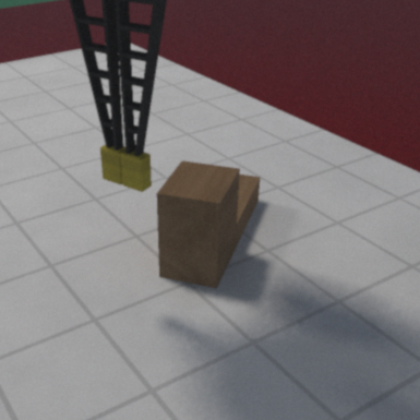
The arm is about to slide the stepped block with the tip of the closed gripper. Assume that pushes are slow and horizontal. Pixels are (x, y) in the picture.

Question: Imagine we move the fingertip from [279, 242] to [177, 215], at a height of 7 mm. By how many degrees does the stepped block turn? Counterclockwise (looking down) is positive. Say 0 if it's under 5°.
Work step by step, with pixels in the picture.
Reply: In the picture, it goes mostly left.
The center of mass is at [207, 217]. Projected to the push's height, it's at [207, 236].
The push's line passes above the center of mass.
Pushing left, above the center of mass, turns it counterclockwise.
Answer: 54
